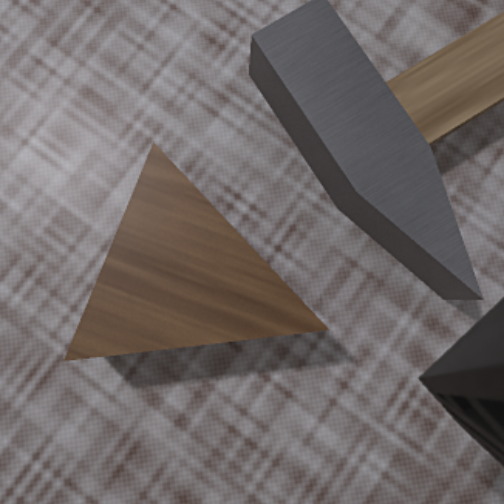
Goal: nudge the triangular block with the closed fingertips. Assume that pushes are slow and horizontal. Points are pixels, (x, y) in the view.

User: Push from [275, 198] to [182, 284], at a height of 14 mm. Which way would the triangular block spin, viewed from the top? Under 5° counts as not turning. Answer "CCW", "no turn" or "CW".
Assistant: no turn
